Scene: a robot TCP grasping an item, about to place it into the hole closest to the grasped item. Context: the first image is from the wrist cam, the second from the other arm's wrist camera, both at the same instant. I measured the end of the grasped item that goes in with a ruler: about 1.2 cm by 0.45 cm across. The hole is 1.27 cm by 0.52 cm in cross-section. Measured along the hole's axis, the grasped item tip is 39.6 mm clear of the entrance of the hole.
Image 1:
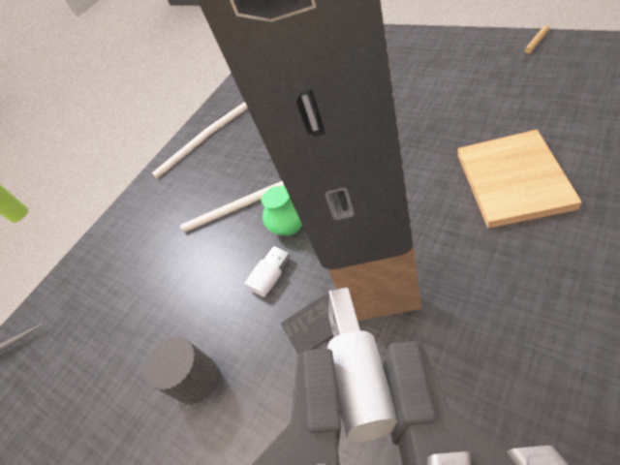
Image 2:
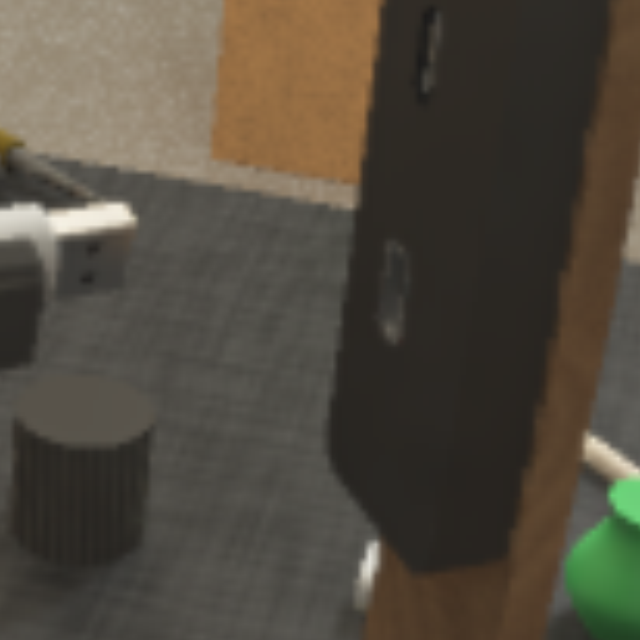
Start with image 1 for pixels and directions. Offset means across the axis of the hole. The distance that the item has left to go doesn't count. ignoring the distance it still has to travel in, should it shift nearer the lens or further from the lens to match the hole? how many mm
further from the lens, 9.7 mm
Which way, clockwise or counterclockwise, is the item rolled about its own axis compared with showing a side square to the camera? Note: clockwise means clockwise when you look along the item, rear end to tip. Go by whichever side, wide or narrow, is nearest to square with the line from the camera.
Clockwise
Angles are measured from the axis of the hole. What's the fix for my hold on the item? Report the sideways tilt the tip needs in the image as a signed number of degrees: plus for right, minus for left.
6°
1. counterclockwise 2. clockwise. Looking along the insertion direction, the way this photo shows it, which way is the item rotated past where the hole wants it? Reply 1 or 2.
2
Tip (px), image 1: (337, 301)
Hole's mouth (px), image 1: (340, 204)
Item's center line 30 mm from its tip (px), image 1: (371, 428)
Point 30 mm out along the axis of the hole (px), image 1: (353, 285)
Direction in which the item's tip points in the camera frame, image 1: [-0.18, -0.76, 0.62]
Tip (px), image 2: (123, 245)
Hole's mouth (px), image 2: (393, 292)
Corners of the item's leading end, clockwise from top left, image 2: (123, 200), (138, 222), (122, 289), (108, 267)
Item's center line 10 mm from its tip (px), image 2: (54, 257)
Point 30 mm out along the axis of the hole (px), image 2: (193, 316)
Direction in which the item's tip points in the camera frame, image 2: [0.91, -0.19, 0.37]
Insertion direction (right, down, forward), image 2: [0.95, -0.13, 0.29]
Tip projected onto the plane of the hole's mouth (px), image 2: (392, 217)
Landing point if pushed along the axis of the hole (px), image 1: (322, 186)
